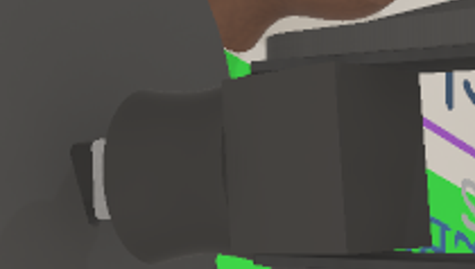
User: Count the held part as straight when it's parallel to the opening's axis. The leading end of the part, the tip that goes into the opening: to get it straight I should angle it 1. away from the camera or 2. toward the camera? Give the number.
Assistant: 2
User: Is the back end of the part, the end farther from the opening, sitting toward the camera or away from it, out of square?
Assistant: Toward the camera
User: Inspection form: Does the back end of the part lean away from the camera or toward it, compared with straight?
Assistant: The back end leans 1.6° toward the camera.
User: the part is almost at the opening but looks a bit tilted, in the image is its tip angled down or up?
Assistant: its tip is angled down.
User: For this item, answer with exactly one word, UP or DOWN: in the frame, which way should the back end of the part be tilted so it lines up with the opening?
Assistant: DOWN
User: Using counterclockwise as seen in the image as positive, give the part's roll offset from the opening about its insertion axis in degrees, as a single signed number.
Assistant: -20.0
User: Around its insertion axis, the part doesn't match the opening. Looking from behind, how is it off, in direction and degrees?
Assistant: Clockwise by 20.0°
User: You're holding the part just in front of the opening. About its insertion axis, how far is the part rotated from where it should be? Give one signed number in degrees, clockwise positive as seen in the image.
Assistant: +20.0°
